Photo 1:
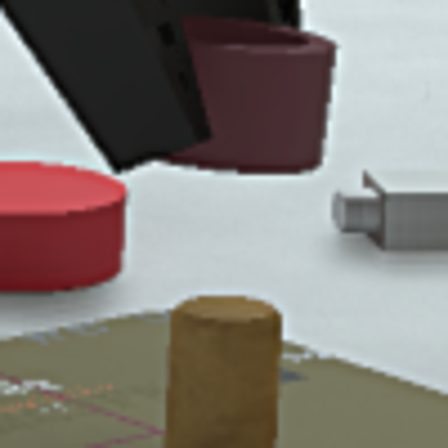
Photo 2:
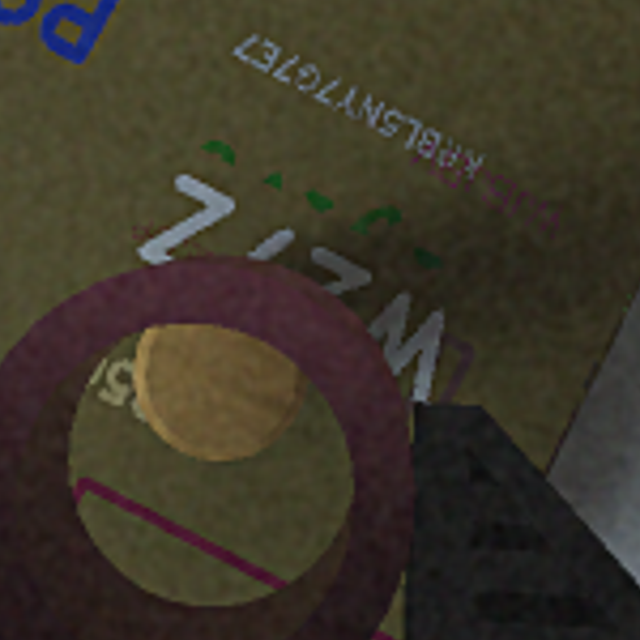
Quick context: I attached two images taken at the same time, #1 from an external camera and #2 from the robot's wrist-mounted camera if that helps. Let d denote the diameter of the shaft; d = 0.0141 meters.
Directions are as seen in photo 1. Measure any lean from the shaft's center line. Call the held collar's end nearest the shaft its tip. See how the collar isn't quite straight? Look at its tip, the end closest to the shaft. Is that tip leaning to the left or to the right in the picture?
Left
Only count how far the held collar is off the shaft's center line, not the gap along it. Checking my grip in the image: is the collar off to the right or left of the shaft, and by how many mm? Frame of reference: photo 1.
Left, 2.3 mm
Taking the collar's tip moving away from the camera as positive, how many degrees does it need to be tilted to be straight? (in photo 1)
4°
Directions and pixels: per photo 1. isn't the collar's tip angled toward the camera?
yes
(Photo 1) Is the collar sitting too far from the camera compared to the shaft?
Yes
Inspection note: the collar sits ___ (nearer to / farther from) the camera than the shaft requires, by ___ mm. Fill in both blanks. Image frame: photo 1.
Farther from, 1.0 mm
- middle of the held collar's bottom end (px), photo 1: (217, 154)
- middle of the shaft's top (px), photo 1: (227, 307)
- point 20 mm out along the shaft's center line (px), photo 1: (235, 151)
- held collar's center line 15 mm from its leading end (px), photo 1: (231, 36)
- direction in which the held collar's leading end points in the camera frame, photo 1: [-0.12, 0.99, 0.02]
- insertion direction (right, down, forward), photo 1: [-0.06, 0.99, 0.09]
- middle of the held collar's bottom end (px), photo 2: (213, 454)
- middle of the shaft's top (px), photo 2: (221, 373)
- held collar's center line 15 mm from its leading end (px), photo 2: (185, 495)
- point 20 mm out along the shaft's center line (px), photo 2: (215, 418)
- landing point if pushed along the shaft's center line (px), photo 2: (219, 404)
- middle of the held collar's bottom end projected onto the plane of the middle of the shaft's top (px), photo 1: (209, 304)
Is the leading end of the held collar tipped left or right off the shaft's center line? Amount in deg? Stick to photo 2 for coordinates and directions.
right, 5°
